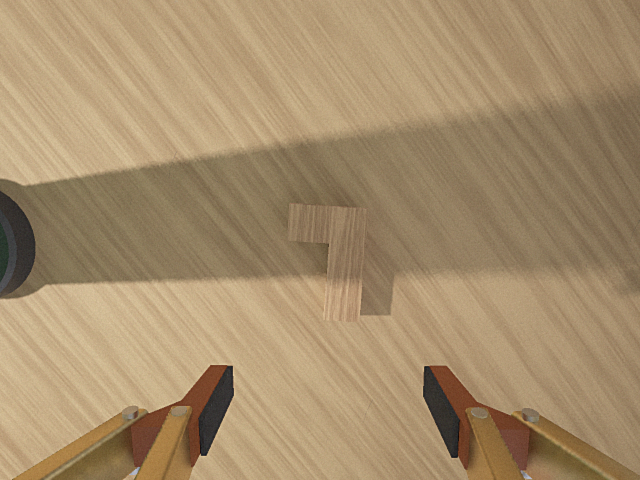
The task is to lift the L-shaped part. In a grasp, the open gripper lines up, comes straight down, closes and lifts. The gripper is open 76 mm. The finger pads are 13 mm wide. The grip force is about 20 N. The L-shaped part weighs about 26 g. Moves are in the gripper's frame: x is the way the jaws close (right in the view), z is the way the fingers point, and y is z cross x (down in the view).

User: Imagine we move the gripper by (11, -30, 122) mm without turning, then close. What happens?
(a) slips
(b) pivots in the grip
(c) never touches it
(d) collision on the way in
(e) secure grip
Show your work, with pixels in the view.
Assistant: Open fingertips: (290, 253) and (395, 252)
Their height above the table: 9 mm
Way in: clear.
The fingers overlap it by 6 mm from their tips.
Width at the pads: 26 mm
Once gripped, the pads press on it head-on.
Weight: about 26 g
Center of mass: (335, 252), 7 mm horizontally from the middle of where it's gripped
The pads can hold that.
Answer: e

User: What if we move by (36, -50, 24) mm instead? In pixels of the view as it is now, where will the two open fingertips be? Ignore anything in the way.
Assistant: (323, 249) and (494, 248)

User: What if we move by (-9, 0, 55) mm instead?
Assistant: (242, 328) and (380, 328)
